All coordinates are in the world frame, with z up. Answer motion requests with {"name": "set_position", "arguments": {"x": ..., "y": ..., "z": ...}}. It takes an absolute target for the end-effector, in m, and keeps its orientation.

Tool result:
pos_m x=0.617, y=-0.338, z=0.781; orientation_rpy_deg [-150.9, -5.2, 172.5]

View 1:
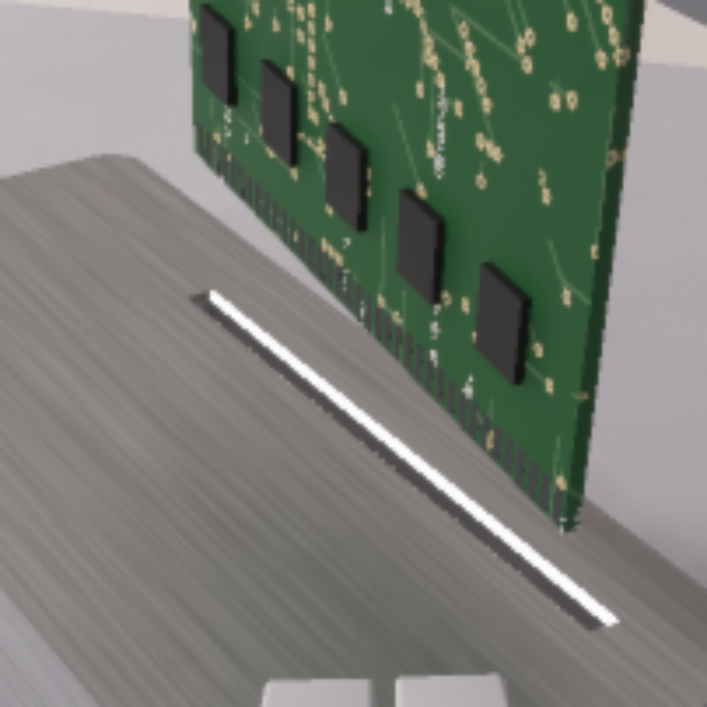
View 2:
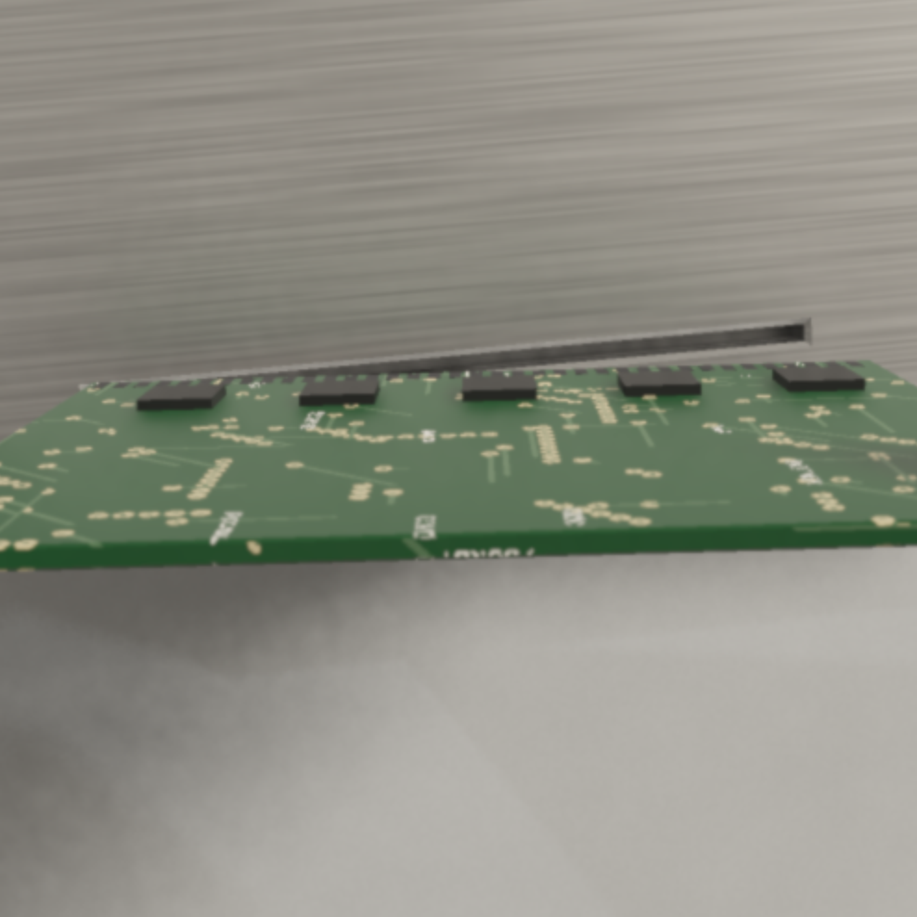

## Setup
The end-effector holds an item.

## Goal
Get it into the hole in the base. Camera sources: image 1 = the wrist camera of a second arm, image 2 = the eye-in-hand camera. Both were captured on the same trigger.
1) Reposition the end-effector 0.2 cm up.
{"name": "set_position", "arguments": {"x": 0.617, "y": -0.338, "z": 0.783}}
